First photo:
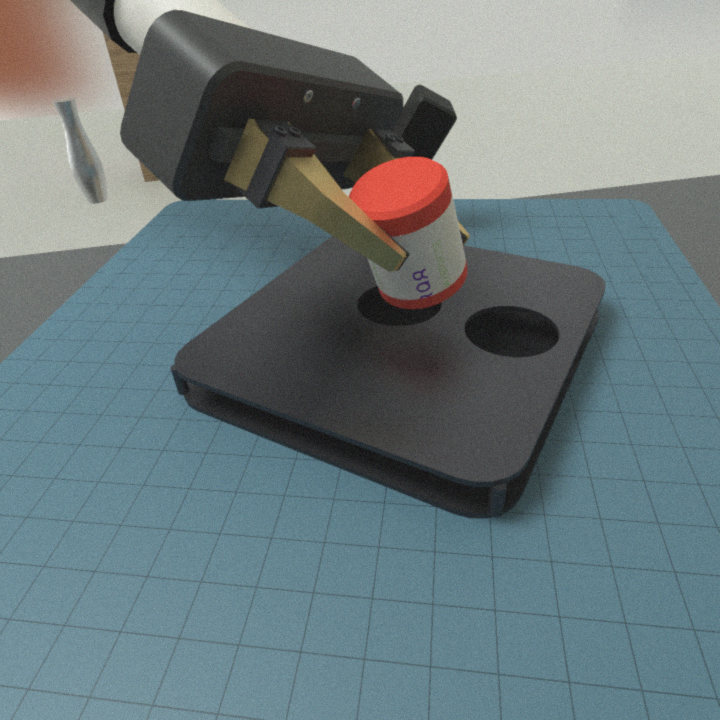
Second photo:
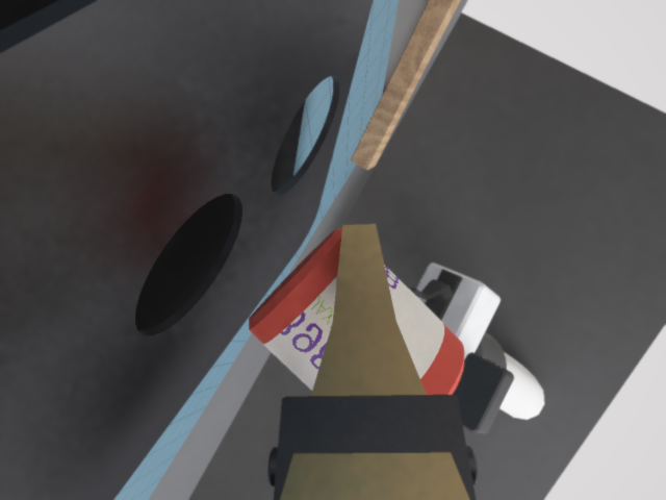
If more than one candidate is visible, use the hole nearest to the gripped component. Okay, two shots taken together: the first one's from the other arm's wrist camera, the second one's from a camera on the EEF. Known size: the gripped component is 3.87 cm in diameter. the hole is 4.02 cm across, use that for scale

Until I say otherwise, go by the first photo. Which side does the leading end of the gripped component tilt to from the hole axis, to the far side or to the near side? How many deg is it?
12 degrees to the far side
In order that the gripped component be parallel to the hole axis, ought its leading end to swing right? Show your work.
Leading end at (423,280)
30 mm back along its center line: (407,224)
If it were straight, that would be at (424,214)
The difference has a component of 17.1 px left
At about 2.52 px/mm, that's 17.1 / 2.52 = 6.8 mm
Its tail end leans asin(6.8 / 30) = 13° that way, so its leading end points right
=> no
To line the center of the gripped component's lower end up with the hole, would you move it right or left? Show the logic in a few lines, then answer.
Leading end at (423,280), hole at (399,302)
Gap along the axis ≈ 19.7 mm
Pushed straight in, it lands at (422,318)
Its miss has a component of 23.5 px right
Scale that way ≈ 2.17 px/mm
Offset = 23.5 / 2.17 = 10.8 mm
=> left
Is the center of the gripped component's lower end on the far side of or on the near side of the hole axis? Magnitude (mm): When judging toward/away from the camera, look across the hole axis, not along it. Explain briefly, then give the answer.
The first photo: leading end at (423,280), hole at (399,302)
The second photo: leading end at (293,273), hole at (195,265)
Let g be the gap along the axis, d the offset away from the first photo's camera, and s the offset to the right in the first photo
s ≈ 10.9 mm
In the first photo it looks 9.4 mm out along the axis: 0.86 g + 0.52 d - 0.01 s = 9.4
In the second photo it looks 23.1 mm out along the axis: 0.94 g - 0.35 d - 0.03 s = 23.1
Solving: g = 19.6 mm, d = -14.2 mm
=> 14.2 mm to the near side
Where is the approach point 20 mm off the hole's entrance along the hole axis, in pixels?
(398,264)
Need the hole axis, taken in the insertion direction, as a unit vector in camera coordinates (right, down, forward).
[0.05, 0.80, 0.60]
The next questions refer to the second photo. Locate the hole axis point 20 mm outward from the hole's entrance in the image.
(262,306)
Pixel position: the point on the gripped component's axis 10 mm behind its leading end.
(319,298)
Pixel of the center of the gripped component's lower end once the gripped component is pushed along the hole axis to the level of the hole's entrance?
(233,237)
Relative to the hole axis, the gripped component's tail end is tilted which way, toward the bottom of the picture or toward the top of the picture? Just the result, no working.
down
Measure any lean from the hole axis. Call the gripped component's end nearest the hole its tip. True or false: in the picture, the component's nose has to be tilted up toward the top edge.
False
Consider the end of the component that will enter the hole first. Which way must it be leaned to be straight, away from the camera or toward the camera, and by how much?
Away from the camera, 12°
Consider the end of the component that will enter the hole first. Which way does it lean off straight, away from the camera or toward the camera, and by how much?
Toward the camera, 12°
